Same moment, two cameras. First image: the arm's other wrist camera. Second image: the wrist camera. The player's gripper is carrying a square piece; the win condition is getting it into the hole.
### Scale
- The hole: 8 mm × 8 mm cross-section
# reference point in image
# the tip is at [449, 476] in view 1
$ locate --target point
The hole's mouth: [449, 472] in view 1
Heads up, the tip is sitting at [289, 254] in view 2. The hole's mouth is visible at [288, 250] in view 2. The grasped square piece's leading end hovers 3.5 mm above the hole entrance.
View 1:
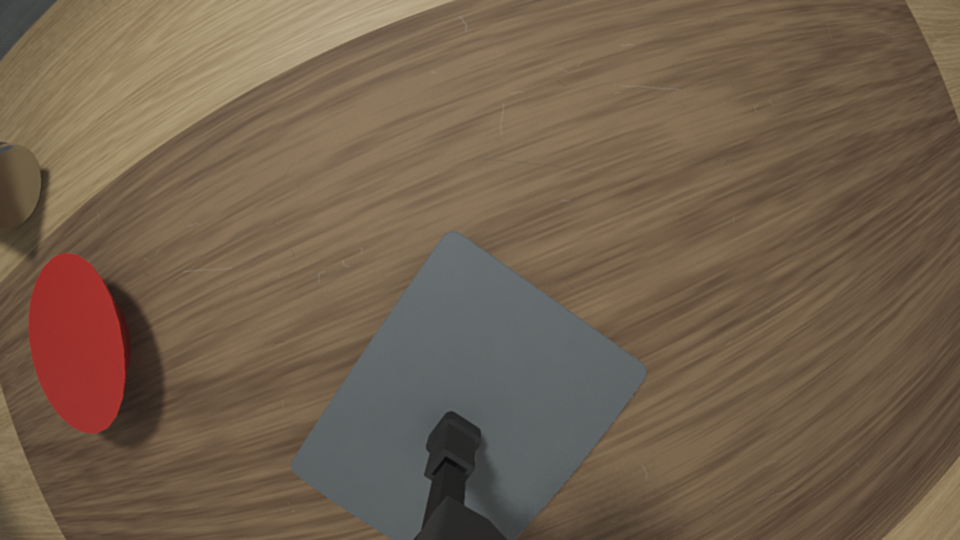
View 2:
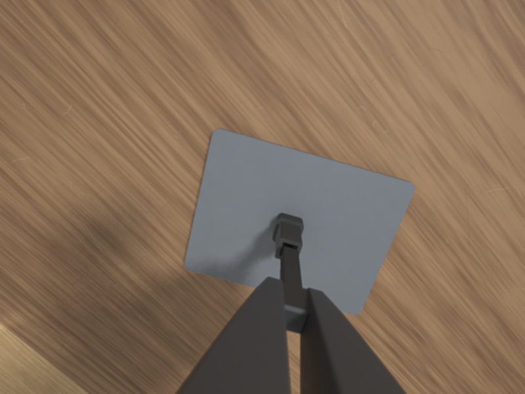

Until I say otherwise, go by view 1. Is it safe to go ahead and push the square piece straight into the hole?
Yes. It's lined up and straight, so slide it straight in.

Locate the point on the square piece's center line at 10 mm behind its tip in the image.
[446, 492]

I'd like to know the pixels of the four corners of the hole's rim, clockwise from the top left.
[445, 455], [467, 469], [452, 487], [431, 474]

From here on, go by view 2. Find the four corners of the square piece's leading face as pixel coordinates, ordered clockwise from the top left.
[284, 246], [298, 249], [294, 262], [280, 258]

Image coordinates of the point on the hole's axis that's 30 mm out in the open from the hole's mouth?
[289, 284]

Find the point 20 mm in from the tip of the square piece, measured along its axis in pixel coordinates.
[290, 276]

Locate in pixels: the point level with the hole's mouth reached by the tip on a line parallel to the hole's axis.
[289, 251]

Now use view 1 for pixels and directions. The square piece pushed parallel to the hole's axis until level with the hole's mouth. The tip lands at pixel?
[449, 471]
